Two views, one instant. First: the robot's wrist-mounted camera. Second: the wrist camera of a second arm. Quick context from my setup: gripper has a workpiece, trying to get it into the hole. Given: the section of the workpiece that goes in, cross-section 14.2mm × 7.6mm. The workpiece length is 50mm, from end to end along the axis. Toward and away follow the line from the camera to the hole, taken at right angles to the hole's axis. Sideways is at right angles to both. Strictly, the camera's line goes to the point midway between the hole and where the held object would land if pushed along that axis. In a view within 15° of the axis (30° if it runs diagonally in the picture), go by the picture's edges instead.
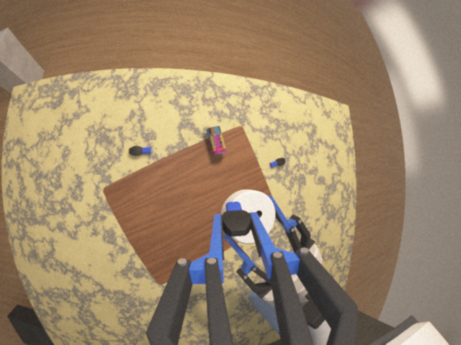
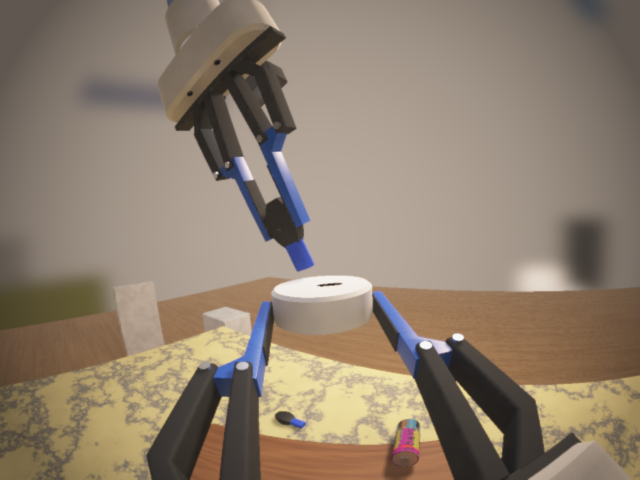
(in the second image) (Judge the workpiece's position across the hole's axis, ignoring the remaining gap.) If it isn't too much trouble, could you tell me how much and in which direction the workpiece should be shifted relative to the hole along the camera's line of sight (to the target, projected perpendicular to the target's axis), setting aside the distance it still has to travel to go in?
28 mm toward the camera
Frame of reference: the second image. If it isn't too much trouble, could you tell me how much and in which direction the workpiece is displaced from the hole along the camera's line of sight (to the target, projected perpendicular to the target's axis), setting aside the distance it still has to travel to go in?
28 mm away from the camera
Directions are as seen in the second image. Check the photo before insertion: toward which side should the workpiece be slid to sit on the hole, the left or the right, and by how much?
The right, 14 mm
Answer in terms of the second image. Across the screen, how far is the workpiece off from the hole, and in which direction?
14 mm to the left
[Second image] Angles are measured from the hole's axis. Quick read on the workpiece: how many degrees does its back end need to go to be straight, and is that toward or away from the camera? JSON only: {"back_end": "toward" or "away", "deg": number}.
{"back_end": "away", "deg": 2}
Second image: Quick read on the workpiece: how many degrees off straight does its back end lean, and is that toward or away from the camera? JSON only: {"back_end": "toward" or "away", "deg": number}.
{"back_end": "toward", "deg": 2}
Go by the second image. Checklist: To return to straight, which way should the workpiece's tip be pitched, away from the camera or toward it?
The tip should be pitched 2° toward the camera.
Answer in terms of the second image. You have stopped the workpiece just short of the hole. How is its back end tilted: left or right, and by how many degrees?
Left, 21°
